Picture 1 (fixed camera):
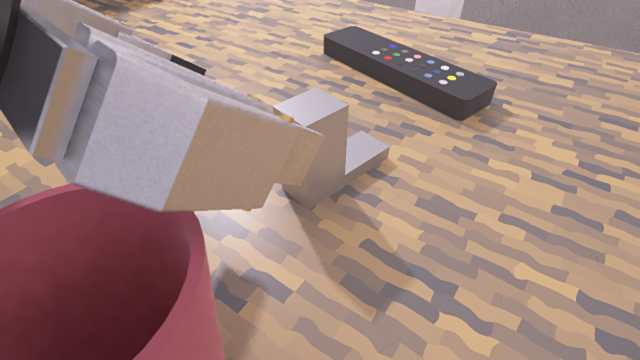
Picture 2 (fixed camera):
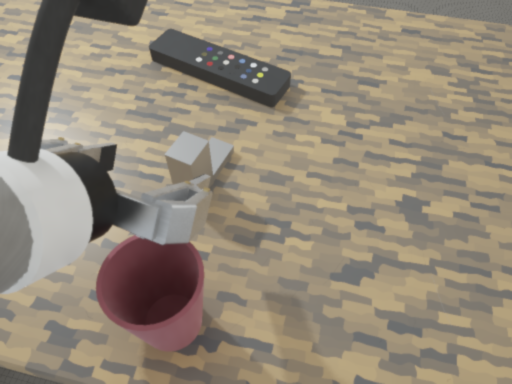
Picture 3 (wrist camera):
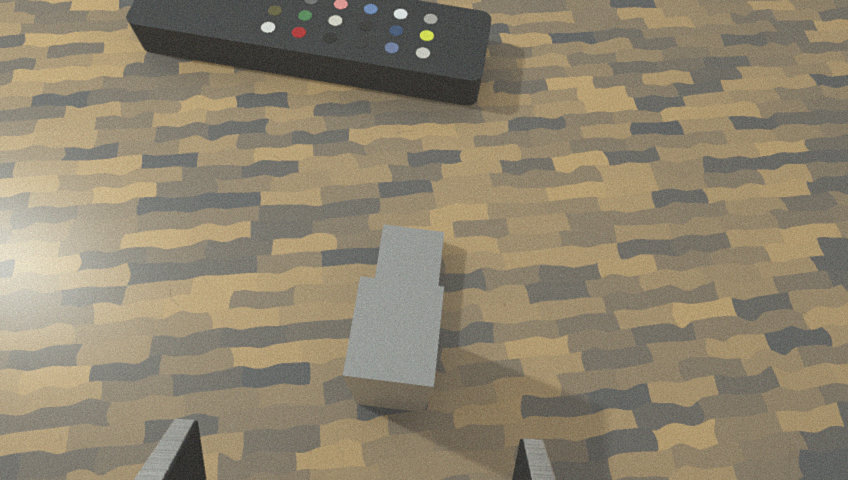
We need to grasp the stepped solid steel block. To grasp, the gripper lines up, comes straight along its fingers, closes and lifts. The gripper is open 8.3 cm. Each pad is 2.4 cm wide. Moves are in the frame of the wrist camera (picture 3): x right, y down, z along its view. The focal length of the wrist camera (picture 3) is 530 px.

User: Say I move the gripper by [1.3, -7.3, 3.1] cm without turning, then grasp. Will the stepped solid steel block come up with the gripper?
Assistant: No
